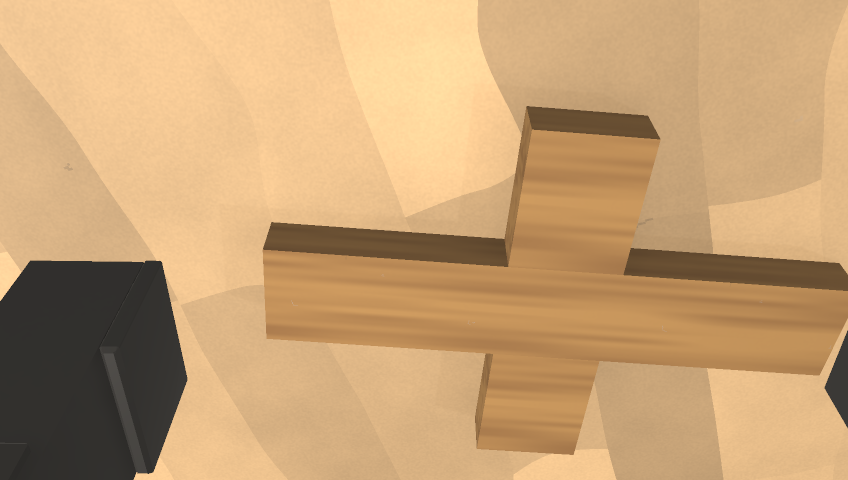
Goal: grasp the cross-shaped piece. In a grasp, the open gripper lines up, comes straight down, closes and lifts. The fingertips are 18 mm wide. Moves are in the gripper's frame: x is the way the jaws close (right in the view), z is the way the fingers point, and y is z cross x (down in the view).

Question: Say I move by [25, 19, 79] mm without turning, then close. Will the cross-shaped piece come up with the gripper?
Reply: Yes

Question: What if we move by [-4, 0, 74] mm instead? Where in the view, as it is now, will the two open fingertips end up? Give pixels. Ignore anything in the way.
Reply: [257, 78] and [658, 83]

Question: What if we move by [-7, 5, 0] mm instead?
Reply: [126, 349] and [776, 358]
